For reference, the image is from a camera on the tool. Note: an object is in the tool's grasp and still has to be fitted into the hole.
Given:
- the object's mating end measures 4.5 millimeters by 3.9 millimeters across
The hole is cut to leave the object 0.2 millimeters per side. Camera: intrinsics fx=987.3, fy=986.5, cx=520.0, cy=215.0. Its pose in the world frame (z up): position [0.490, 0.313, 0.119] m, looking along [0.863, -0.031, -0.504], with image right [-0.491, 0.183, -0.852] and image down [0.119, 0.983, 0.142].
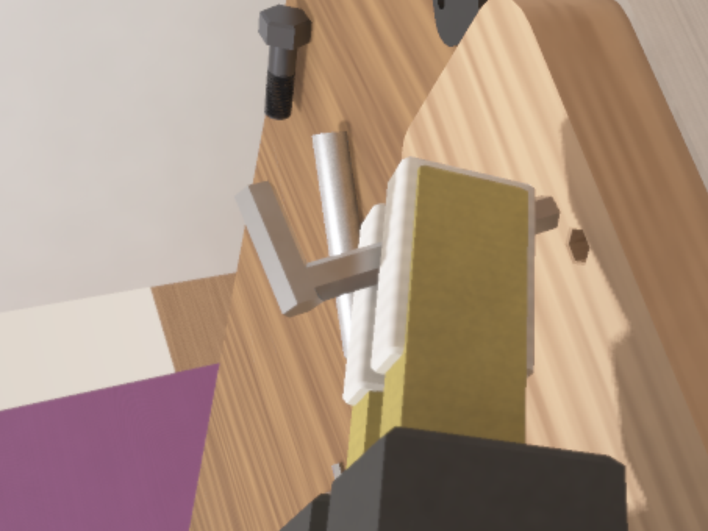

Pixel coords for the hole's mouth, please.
[577, 246]
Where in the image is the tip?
[550, 211]
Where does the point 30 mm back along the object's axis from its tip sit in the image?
[318, 281]
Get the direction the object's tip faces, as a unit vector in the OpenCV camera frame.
[0.81, -0.24, 0.53]
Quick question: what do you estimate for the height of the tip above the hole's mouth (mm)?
6.4 mm
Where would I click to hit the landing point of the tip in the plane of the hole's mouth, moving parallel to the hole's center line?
[594, 203]
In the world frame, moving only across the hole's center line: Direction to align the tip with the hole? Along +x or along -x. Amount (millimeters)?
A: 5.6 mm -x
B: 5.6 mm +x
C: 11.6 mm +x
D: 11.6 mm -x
B
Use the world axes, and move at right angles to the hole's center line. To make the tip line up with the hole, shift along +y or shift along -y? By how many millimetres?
+y, 4.7 mm
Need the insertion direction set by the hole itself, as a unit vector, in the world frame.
[0.00, 0.00, -1.00]
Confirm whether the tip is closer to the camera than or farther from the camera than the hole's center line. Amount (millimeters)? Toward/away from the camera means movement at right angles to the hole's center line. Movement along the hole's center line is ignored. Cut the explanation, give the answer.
Closer, 5.5 mm
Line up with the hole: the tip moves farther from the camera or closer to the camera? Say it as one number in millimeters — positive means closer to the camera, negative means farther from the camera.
-5.5
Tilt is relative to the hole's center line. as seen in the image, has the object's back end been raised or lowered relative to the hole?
it's been lowered.
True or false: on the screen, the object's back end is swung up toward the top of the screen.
False
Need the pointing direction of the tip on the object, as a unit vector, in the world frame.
[0.04, -0.11, -0.99]
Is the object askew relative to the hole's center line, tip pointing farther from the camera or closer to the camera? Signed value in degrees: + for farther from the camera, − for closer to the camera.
2
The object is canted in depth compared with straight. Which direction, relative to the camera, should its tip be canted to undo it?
Toward the camera
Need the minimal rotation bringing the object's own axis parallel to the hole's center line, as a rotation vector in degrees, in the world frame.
[6, 2, 0]
